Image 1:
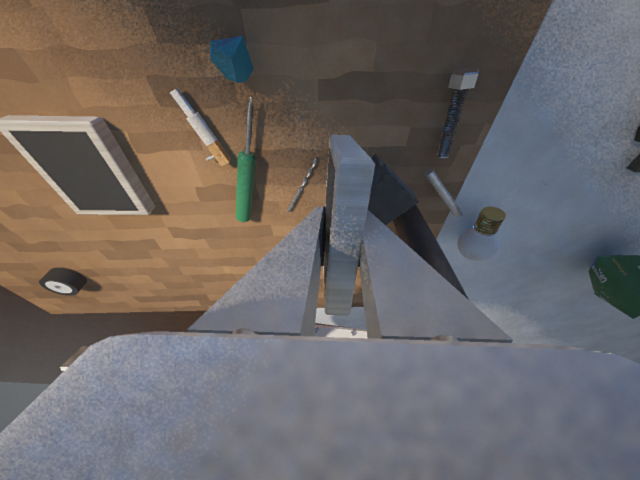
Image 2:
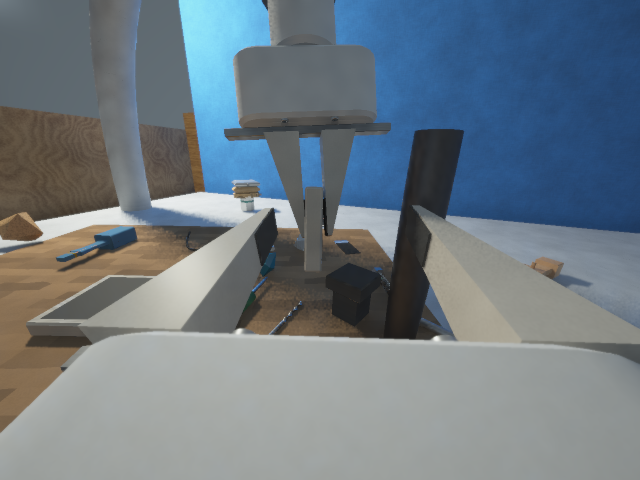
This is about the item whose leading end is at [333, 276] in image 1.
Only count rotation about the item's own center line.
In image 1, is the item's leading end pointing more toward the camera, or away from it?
Away
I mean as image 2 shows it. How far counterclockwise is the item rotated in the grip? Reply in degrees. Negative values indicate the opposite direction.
-4.8
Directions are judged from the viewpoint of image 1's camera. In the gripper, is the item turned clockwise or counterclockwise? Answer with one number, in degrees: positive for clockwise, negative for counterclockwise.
-4.8
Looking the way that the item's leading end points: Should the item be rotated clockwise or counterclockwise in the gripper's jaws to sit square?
Clockwise
